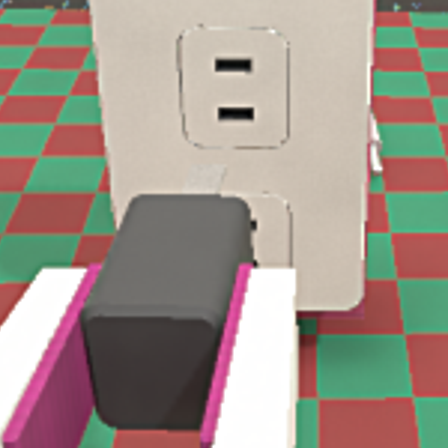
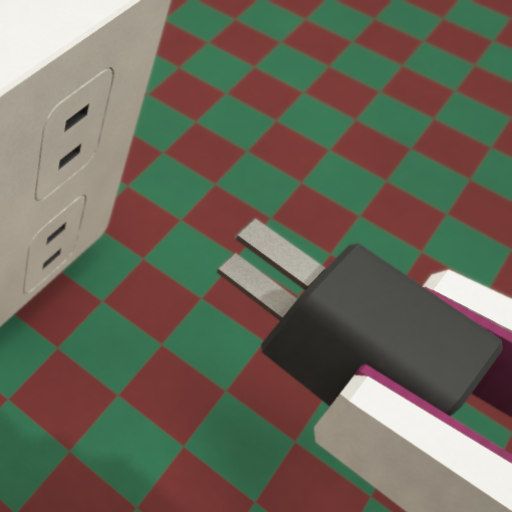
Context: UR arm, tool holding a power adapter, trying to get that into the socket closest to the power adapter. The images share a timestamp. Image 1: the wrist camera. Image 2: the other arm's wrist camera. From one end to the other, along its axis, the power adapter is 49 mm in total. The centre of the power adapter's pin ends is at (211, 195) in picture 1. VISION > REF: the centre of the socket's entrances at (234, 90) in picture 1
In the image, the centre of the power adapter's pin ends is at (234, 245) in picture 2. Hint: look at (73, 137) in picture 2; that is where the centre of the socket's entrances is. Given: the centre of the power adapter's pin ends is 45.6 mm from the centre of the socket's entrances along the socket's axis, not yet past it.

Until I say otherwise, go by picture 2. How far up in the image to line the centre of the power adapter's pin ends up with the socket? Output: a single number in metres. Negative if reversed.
0.000
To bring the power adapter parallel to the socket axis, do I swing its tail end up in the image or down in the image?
Up
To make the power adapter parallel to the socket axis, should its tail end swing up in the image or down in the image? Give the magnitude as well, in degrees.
Up, 2 degrees
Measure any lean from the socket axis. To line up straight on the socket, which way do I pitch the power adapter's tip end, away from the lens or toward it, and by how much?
Toward the lens, 2°
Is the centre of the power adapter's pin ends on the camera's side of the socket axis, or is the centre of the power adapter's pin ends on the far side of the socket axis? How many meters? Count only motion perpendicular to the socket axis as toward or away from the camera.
0.000 m
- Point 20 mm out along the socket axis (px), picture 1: (225, 131)
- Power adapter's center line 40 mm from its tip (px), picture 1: (168, 336)
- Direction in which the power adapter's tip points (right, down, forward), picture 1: [0.03, -0.49, 0.87]
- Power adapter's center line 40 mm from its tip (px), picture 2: (403, 370)
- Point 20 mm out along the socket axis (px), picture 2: (139, 182)
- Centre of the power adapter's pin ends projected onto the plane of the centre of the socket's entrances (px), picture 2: (73, 137)
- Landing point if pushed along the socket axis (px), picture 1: (234, 89)
